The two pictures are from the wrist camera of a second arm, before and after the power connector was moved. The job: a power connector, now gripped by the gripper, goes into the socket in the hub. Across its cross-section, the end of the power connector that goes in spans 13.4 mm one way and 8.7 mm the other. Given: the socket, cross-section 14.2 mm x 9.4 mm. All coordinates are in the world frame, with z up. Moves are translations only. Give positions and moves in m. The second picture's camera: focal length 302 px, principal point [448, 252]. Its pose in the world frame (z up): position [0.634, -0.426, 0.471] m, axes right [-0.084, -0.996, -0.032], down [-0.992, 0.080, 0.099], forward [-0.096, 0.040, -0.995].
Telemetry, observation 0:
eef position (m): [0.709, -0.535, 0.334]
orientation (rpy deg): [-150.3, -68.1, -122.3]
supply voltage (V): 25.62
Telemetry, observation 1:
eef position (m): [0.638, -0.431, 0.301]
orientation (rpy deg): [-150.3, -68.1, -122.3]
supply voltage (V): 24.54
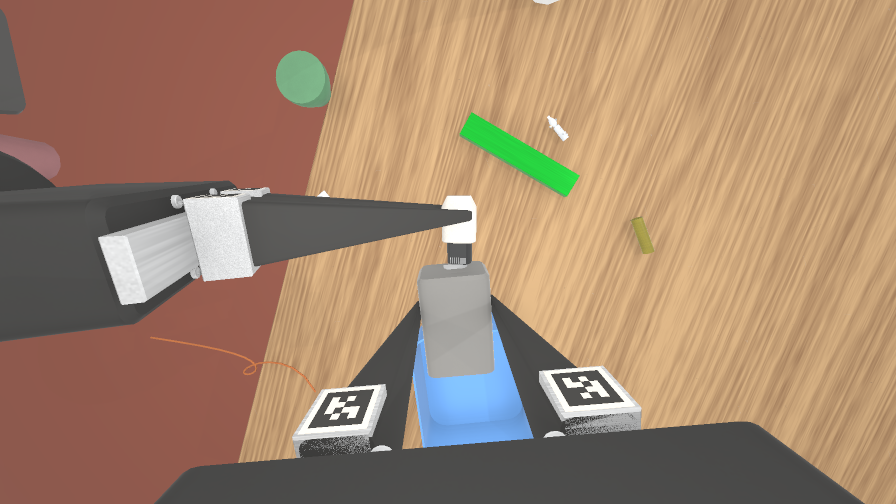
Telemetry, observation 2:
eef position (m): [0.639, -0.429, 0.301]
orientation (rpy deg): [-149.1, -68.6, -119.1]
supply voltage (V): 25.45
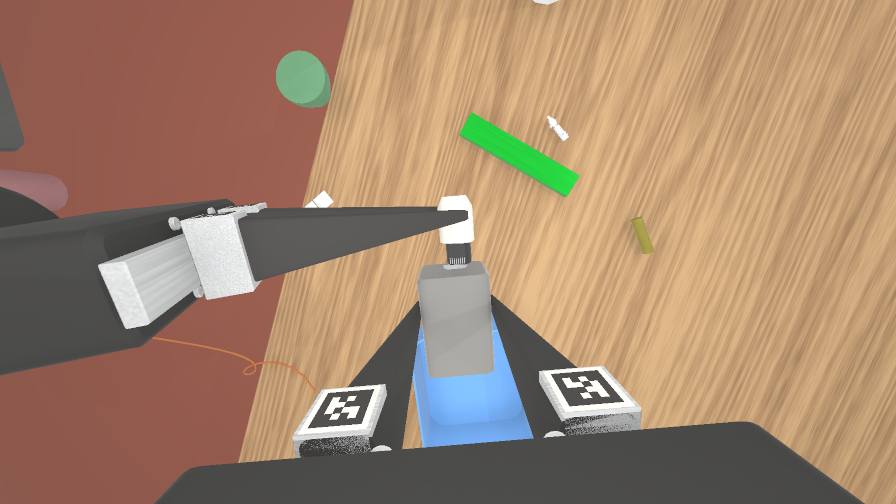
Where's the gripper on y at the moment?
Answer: -0.429 m
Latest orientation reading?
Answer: [-149.1, -68.6, -119.1]
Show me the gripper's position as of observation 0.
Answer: [0.709, -0.535, 0.334]
